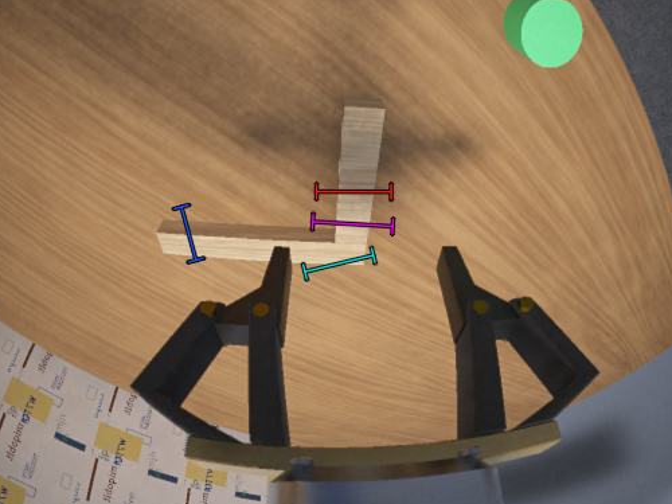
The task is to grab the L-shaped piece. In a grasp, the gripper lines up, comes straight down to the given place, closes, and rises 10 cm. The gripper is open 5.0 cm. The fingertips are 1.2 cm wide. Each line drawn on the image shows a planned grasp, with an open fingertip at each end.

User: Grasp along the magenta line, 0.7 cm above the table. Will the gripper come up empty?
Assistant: No
